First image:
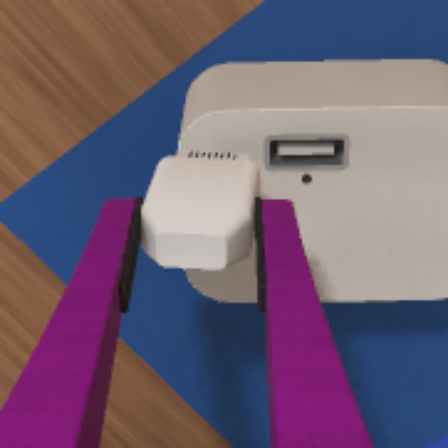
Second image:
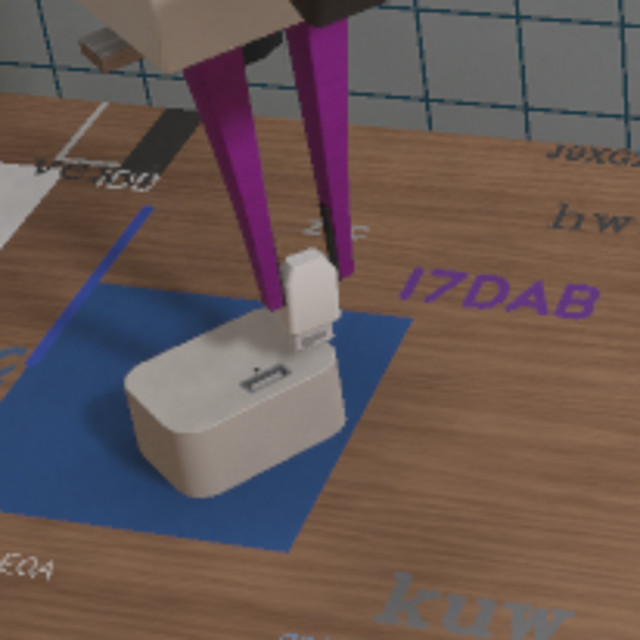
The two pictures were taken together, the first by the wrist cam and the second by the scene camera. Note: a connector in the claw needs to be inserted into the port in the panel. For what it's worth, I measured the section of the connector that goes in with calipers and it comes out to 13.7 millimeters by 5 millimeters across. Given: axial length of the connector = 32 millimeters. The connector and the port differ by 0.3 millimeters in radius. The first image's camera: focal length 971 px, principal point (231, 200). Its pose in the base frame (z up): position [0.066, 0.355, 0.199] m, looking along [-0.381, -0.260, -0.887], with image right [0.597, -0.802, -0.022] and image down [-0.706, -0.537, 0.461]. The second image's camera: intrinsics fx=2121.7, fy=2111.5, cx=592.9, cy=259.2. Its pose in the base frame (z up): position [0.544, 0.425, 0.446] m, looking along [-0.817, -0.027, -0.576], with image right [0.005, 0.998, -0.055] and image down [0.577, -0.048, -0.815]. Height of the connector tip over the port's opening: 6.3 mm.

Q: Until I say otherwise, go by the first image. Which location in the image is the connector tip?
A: (213, 163)
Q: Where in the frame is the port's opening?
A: (306, 152)
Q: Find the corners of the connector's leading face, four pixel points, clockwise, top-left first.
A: (177, 149), (250, 153), (249, 176), (178, 173)
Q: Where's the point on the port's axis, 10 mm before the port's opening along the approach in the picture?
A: (309, 175)
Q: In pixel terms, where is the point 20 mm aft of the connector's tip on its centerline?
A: (200, 214)
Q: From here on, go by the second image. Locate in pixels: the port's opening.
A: (265, 378)
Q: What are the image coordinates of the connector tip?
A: (311, 341)
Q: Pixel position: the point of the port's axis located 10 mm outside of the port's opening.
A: (261, 353)
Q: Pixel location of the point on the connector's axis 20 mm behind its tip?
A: (306, 289)
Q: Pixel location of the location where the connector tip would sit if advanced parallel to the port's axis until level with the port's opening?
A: (314, 356)
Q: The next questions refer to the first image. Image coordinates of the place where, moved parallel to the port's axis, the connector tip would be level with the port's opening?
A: (215, 149)
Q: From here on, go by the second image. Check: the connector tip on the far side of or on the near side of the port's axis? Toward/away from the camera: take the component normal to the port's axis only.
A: far side
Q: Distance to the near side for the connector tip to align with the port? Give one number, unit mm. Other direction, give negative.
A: 7
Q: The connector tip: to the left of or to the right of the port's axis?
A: right
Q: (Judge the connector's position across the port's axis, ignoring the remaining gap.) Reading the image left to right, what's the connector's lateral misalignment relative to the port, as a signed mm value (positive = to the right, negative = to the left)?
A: +16 mm
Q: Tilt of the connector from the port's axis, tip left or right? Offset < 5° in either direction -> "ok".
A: ok
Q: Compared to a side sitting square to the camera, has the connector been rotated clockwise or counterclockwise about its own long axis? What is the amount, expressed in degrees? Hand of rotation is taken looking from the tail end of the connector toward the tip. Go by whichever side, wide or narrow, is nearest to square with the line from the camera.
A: Unclear from this view: somewhere between 18° counterclockwise and 47° counterclockwise. I'd look again from closer, or from another side.
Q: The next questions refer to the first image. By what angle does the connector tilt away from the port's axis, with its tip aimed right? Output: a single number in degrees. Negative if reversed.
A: 4
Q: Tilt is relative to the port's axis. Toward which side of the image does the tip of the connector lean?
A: Right
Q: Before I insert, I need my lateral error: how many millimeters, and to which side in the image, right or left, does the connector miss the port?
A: 18 mm, left
